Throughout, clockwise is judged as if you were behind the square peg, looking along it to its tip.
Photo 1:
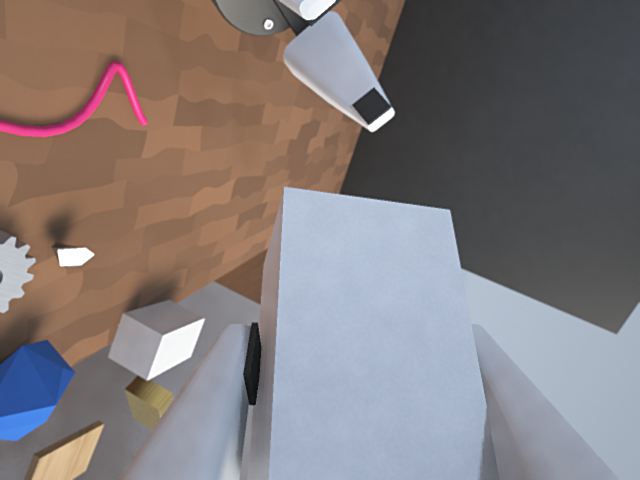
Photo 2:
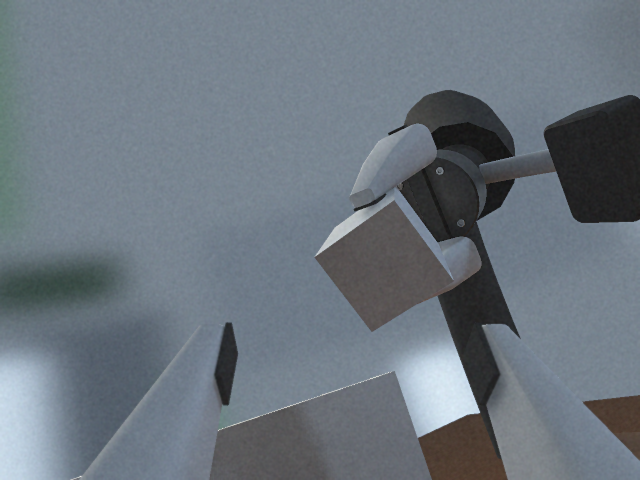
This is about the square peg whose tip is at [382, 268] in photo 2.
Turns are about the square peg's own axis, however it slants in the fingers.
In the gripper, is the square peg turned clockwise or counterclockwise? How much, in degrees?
13.2° clockwise
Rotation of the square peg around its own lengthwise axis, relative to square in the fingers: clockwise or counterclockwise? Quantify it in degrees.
13.2° clockwise
